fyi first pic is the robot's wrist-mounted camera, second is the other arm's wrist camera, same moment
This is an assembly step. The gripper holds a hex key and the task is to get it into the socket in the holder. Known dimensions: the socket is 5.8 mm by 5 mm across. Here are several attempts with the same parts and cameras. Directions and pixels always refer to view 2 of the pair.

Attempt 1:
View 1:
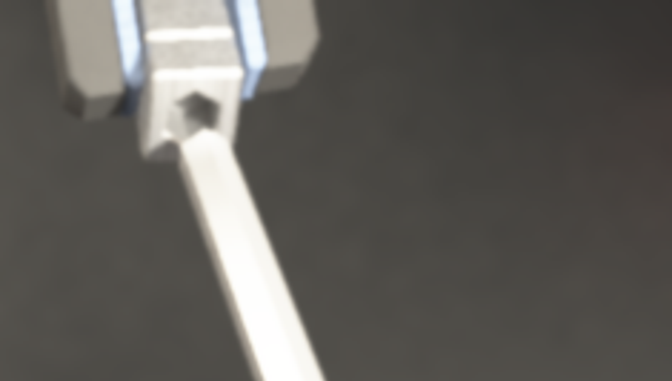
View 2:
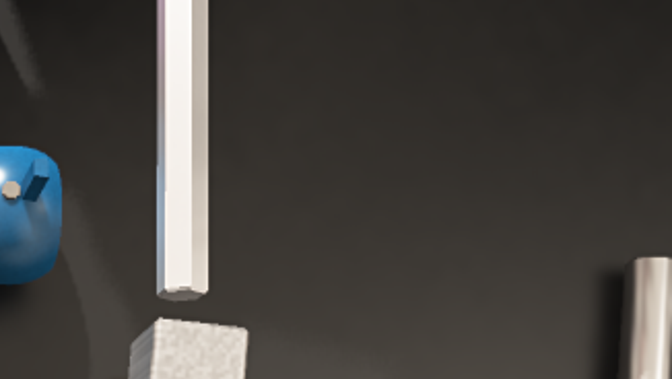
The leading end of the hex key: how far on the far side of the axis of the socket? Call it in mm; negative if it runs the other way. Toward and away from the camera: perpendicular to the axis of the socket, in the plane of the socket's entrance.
1
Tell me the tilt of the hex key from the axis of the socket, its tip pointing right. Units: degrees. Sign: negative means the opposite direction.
5

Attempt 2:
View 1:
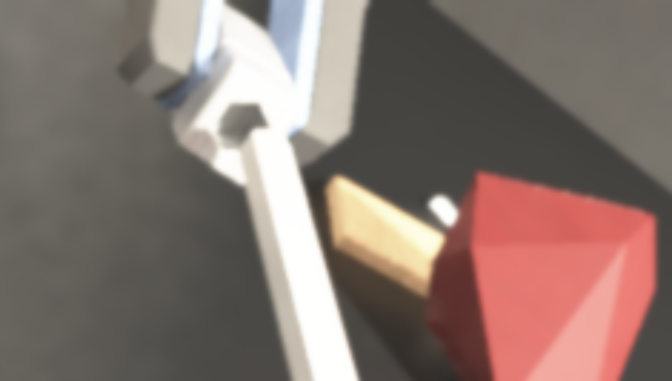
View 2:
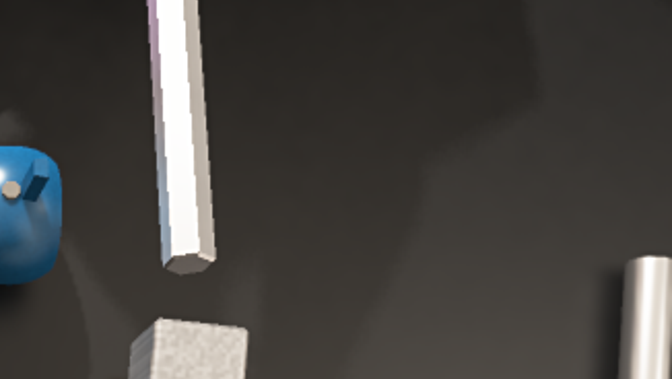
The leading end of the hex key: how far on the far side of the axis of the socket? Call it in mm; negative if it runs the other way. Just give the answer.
-1
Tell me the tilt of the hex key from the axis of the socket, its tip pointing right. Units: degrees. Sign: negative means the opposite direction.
8

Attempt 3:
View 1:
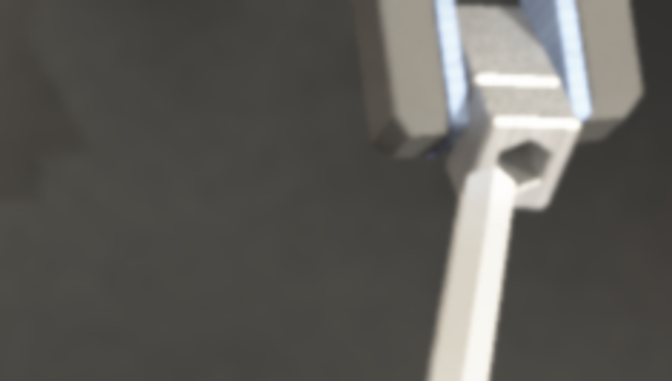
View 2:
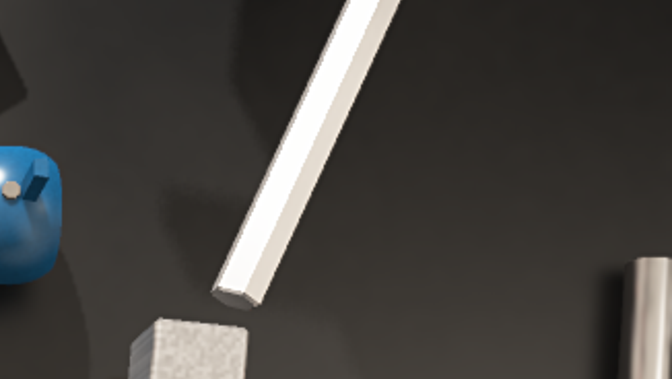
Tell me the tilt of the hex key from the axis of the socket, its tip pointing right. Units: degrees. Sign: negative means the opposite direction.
-18

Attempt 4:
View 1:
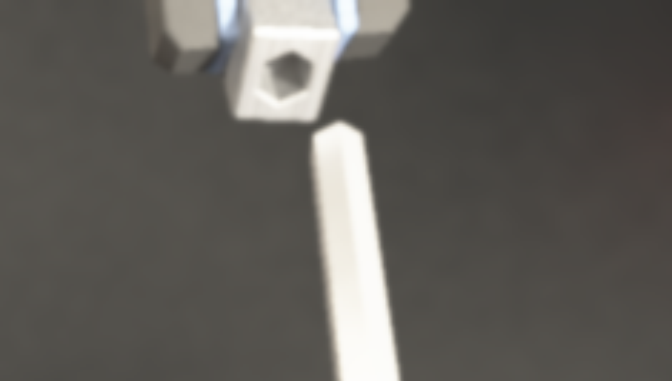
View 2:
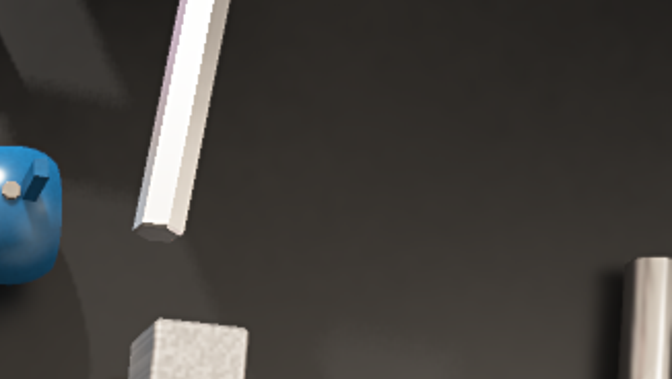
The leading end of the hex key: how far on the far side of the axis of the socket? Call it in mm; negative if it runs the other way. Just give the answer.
0
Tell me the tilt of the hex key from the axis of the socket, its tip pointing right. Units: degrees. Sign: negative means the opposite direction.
-5
